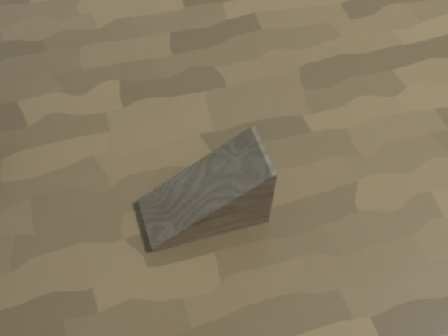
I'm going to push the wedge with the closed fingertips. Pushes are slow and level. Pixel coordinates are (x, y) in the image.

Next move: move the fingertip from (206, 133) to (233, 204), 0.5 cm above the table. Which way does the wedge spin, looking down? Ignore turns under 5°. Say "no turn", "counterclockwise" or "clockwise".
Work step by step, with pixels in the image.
In the image, it goes mostly down.
The center of mass is at (219, 192). Projected to the push's height, it's at (219, 202).
The push's line passes right of the center of mass.
Pushing down, right of the center of mass, turns it clockwise.
Answer: clockwise
